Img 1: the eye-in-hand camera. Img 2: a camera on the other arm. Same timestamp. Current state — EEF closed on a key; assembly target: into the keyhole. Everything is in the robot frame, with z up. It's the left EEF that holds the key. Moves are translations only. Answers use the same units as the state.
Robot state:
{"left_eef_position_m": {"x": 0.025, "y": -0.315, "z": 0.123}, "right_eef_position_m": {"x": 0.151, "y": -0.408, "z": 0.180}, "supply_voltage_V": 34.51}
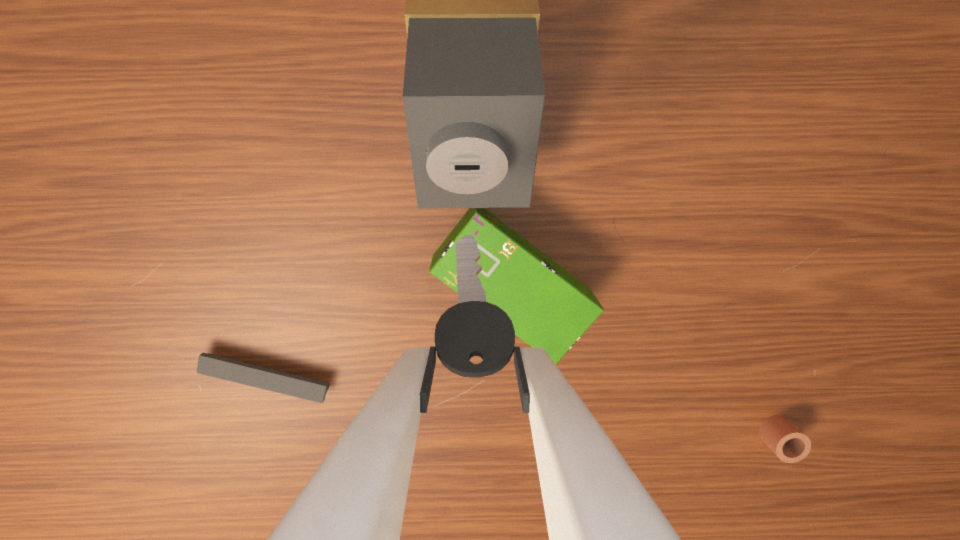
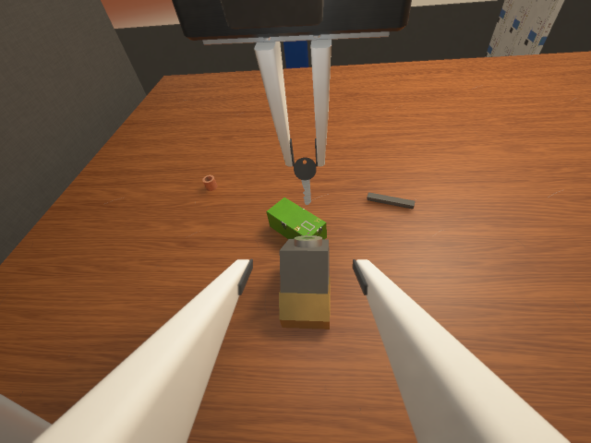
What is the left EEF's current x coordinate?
0.025 m
